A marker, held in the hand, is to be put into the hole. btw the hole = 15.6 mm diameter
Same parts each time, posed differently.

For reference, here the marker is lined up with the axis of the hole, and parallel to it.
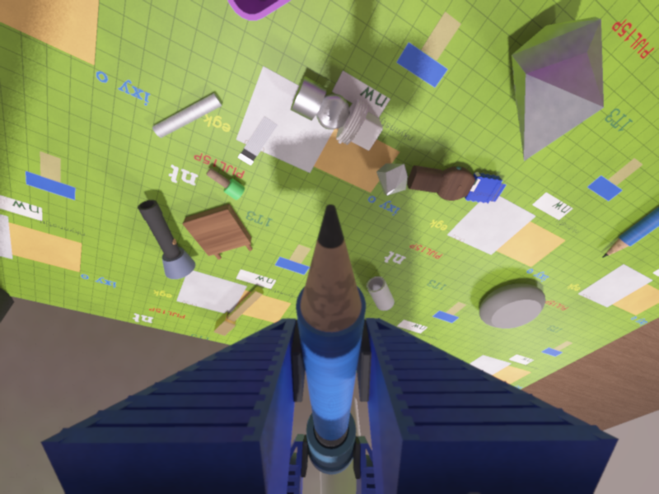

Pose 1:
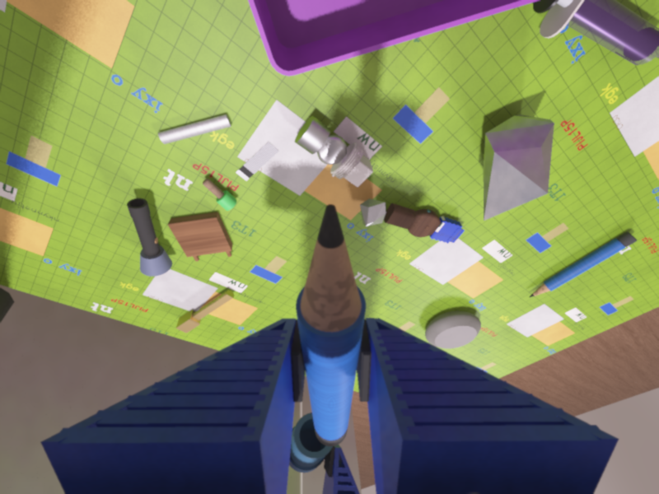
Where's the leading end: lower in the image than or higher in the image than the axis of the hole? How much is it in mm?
4.3 mm lower
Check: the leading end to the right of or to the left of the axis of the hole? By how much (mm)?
1.9 mm right
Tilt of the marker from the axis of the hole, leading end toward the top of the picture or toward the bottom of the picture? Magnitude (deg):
0.2° down
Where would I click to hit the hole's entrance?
[314, 434]
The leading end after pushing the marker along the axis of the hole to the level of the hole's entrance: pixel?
[317, 444]

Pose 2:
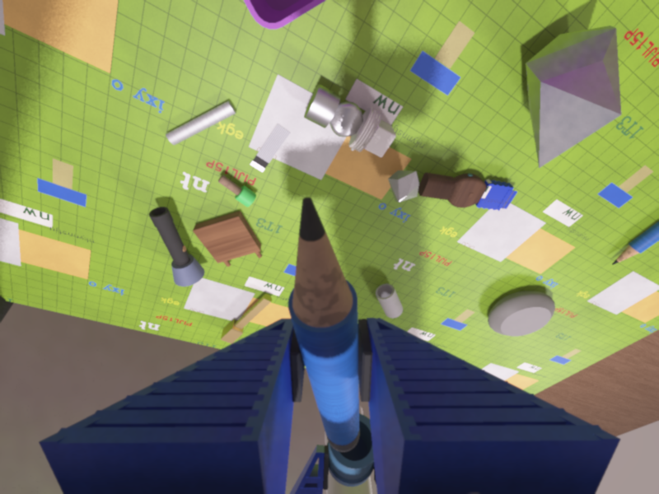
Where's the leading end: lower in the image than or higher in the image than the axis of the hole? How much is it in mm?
2.1 mm higher
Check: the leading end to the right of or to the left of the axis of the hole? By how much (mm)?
4.6 mm left
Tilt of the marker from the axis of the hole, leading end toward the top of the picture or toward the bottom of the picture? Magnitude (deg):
0.4° down
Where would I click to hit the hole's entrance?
[354, 439]
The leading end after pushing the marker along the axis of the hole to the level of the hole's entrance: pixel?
[343, 434]

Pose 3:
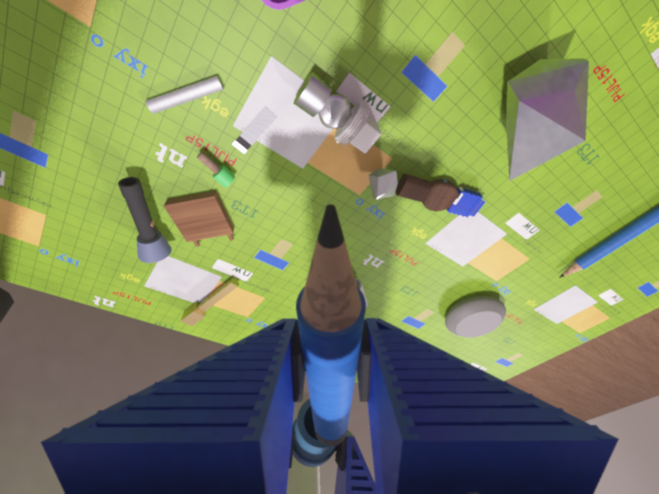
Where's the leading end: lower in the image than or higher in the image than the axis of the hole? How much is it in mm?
3.2 mm lower
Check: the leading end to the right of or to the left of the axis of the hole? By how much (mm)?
4.1 mm right
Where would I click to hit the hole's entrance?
[321, 420]
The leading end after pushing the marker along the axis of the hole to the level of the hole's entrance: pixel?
[330, 429]

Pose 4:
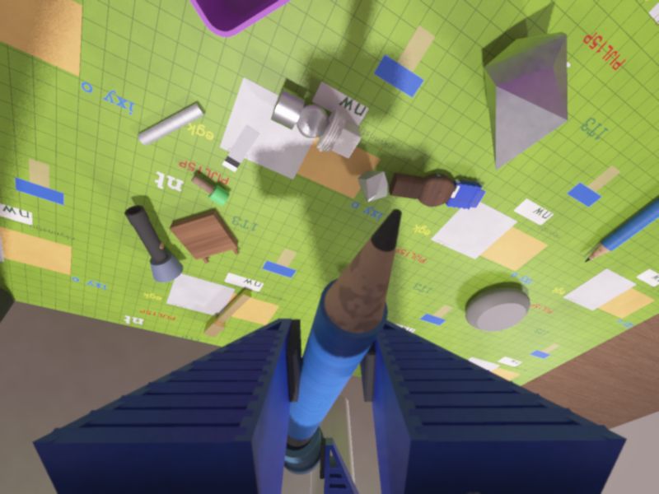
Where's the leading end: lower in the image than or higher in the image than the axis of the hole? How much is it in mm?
1.0 mm lower
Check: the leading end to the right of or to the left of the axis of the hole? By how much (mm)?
1.4 mm right
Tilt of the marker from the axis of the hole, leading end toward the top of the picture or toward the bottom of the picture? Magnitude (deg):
0.2° down
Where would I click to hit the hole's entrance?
[295, 430]
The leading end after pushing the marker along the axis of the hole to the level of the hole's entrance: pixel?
[298, 433]

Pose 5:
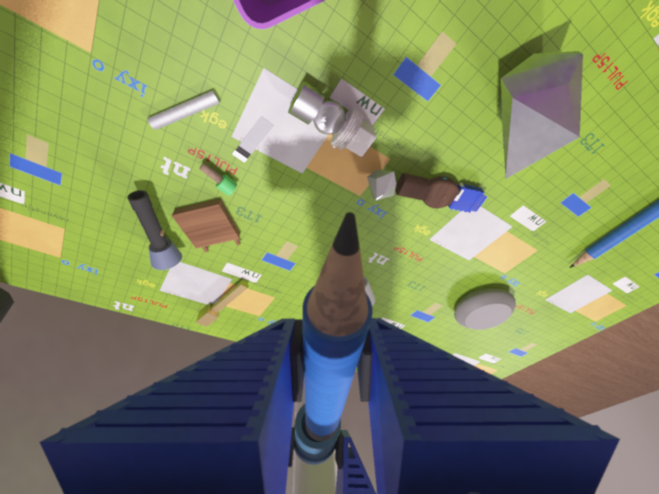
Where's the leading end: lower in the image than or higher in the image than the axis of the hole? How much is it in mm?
2.4 mm lower
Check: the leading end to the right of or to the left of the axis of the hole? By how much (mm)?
1.1 mm right
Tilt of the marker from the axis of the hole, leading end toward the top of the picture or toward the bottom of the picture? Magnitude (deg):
0.0°
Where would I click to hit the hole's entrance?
[318, 423]
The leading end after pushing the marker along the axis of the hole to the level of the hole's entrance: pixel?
[320, 429]

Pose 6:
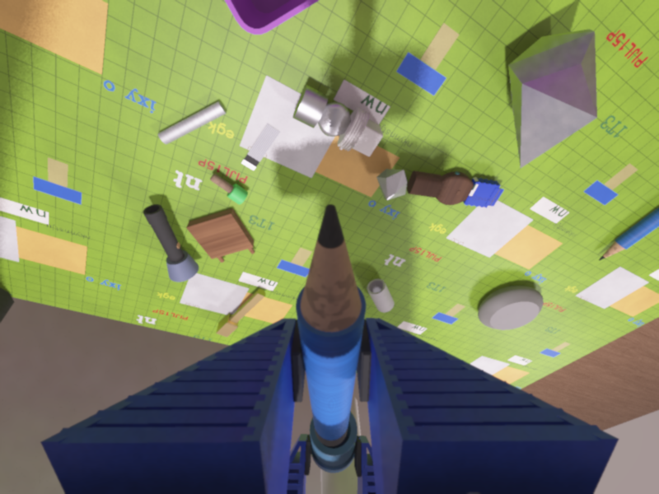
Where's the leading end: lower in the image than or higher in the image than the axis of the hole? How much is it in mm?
1.4 mm lower
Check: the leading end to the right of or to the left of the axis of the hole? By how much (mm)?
1.1 mm left
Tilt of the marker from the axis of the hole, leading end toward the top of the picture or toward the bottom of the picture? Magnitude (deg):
0.0°
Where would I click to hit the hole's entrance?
[333, 428]
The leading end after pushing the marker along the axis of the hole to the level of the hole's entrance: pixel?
[331, 432]
